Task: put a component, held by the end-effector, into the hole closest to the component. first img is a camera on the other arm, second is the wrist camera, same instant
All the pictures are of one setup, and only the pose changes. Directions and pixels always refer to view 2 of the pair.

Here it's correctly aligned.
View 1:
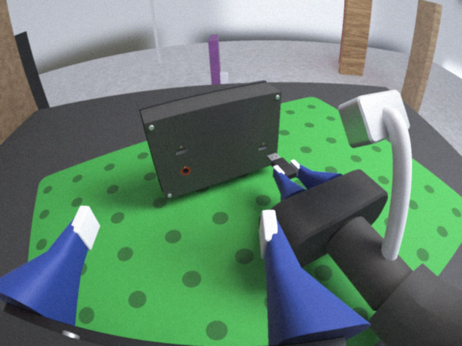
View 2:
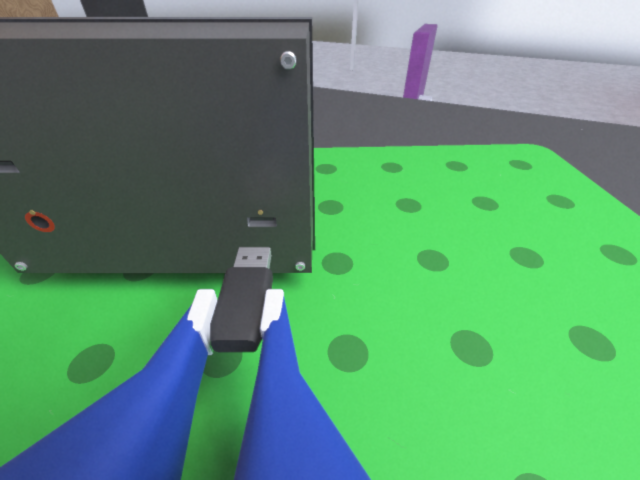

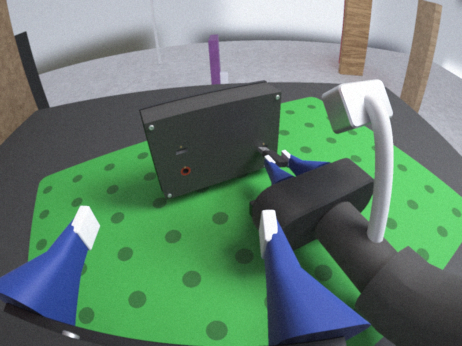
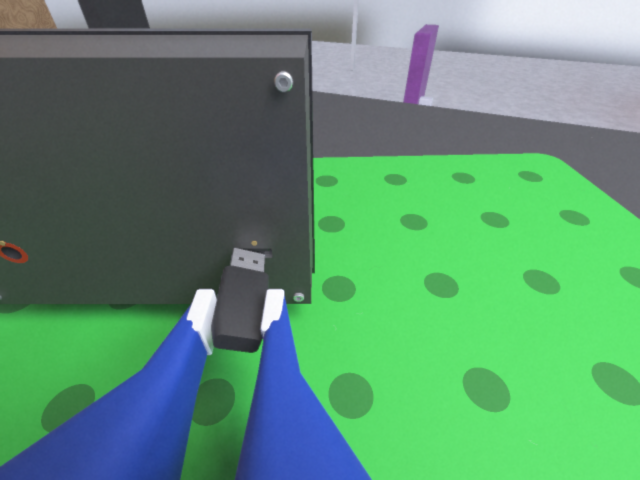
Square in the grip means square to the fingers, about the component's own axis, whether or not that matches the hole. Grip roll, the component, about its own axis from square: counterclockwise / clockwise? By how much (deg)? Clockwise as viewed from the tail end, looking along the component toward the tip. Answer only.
21° clockwise
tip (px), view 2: (248, 255)
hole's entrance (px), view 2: (256, 253)
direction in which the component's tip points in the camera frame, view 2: [-0.10, -0.60, 0.79]

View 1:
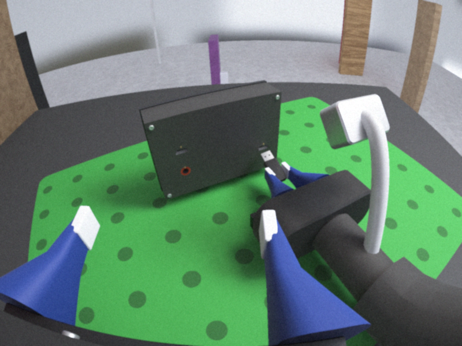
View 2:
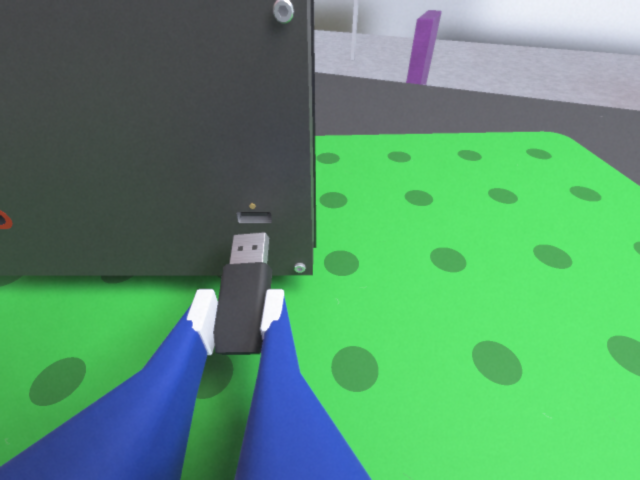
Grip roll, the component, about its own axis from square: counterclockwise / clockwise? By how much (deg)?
11° counterclockwise
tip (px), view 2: (251, 236)
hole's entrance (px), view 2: (254, 217)
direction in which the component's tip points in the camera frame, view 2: [0.01, -0.89, 0.45]

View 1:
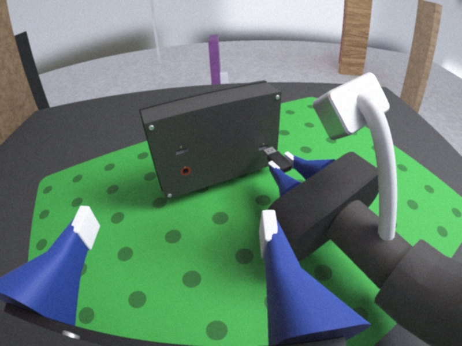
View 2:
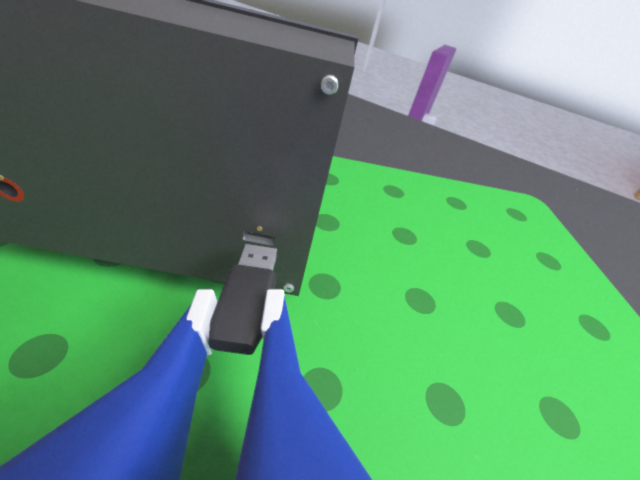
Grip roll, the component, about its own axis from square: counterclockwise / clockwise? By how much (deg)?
8° clockwise
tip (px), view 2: (261, 250)
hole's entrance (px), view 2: (258, 238)
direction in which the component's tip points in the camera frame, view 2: [0.08, -0.68, 0.73]
